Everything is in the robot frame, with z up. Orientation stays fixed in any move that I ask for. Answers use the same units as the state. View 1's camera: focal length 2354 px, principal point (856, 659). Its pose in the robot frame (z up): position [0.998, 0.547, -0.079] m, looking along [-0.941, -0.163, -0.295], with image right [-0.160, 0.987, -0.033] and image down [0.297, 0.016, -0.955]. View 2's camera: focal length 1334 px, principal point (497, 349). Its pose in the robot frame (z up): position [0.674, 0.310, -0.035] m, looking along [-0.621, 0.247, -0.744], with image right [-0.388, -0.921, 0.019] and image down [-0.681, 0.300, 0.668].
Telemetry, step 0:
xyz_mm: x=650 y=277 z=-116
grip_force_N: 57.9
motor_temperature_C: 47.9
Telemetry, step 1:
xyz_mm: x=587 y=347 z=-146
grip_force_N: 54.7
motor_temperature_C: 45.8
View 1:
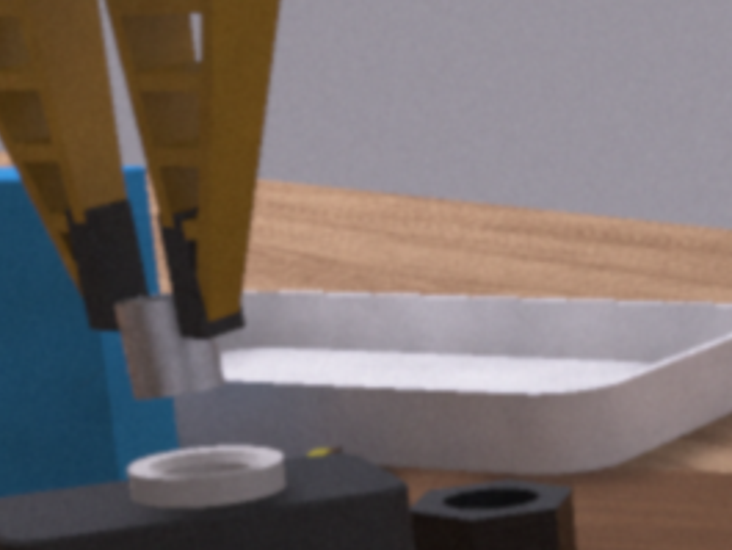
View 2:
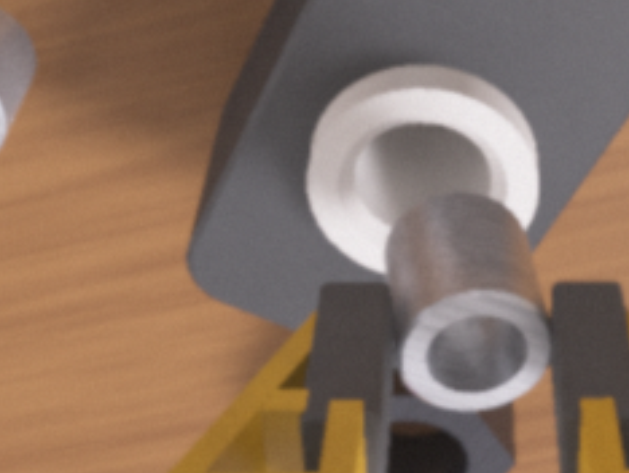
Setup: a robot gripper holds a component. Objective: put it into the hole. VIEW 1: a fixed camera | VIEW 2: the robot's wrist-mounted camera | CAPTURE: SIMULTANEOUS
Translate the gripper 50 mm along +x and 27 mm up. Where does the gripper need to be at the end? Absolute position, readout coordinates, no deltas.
x=637 y=347 z=-119
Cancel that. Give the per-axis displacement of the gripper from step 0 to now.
x=-63 y=70 z=-30
